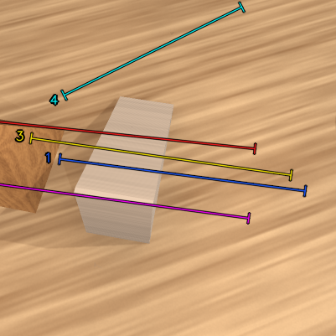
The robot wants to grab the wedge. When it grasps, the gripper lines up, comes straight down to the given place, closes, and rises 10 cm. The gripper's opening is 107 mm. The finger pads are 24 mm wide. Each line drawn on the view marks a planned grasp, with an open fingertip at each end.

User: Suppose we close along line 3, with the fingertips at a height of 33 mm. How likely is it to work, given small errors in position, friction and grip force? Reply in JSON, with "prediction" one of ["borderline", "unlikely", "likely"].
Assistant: {"prediction": "likely"}
